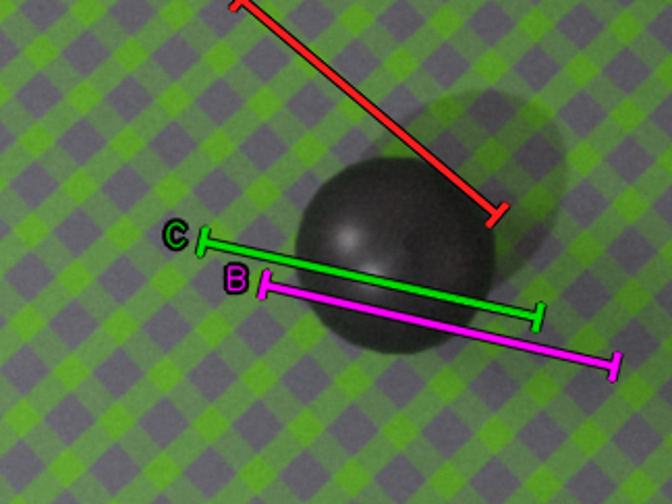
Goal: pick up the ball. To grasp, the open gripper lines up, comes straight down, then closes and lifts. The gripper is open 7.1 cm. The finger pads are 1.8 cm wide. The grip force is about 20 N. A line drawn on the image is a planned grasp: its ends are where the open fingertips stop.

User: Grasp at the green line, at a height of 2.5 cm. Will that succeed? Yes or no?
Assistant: Yes
